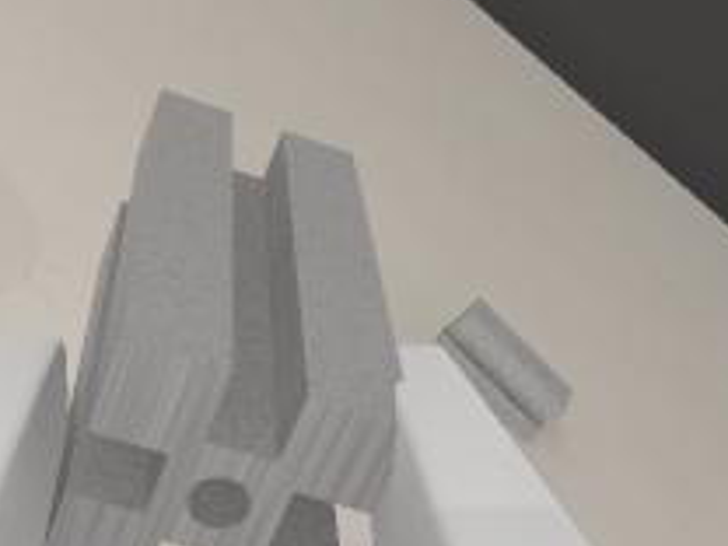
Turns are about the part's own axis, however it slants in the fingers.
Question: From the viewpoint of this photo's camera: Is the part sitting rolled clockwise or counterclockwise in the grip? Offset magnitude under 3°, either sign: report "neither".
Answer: clockwise
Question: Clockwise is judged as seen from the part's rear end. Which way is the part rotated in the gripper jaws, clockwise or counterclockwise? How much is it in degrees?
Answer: clockwise, 18°
